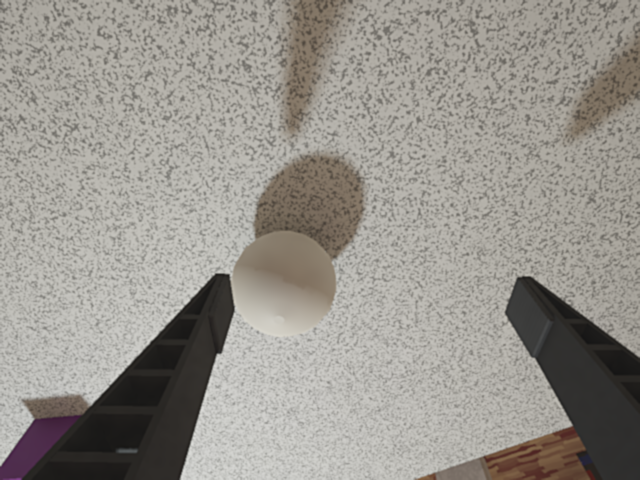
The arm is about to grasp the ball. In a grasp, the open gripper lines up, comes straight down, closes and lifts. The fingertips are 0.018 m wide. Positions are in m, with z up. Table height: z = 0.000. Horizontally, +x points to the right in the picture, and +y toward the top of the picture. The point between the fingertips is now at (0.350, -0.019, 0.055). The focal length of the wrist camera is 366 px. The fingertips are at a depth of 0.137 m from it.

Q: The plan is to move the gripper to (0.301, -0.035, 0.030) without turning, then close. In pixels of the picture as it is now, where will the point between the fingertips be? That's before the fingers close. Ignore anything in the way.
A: (255, 285)

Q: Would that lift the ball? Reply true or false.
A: true
